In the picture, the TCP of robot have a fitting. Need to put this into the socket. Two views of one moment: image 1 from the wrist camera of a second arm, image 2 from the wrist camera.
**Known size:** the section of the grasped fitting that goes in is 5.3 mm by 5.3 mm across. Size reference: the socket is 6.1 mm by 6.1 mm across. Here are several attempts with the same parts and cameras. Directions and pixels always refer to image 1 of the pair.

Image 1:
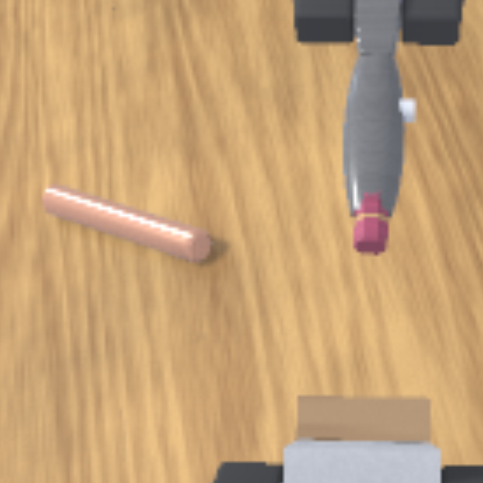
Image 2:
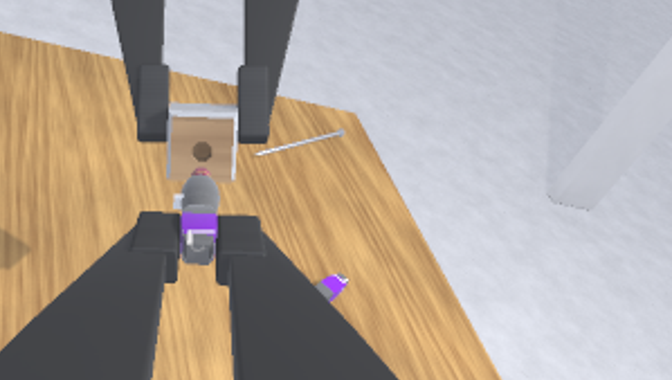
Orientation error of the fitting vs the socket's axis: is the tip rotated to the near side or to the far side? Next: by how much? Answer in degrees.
0 degrees
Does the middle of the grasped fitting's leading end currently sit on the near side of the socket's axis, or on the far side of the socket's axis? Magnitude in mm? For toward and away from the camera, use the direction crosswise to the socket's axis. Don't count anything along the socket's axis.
0.0 mm

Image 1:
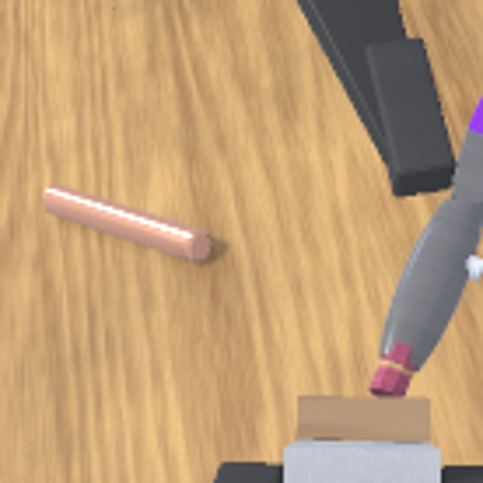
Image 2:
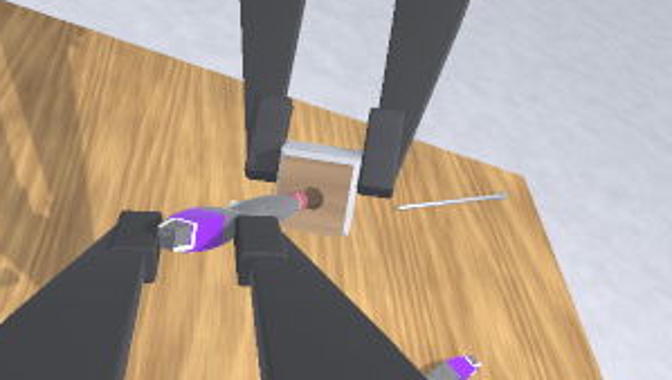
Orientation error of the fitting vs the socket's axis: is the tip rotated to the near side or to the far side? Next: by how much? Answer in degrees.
2 degrees to the far side
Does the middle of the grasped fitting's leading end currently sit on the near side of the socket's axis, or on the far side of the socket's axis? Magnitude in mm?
0.0 mm

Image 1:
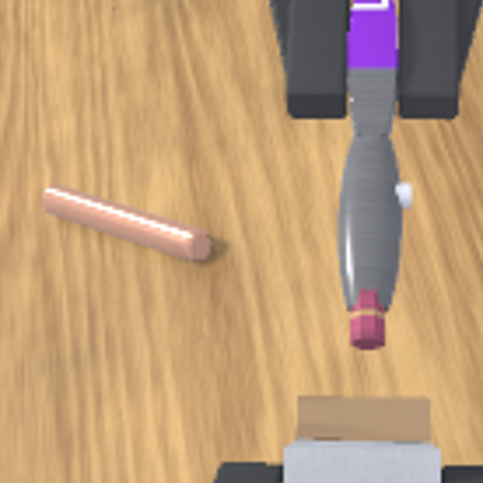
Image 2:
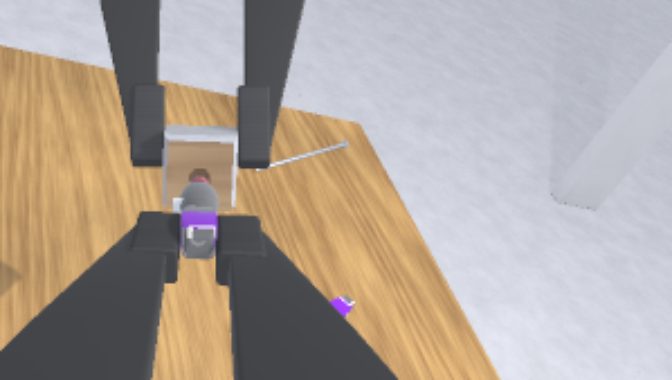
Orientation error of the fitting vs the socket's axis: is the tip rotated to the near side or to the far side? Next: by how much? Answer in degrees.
4 degrees to the far side
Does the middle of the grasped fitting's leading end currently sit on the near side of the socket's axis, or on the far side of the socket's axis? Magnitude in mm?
1.5 mm to the near side
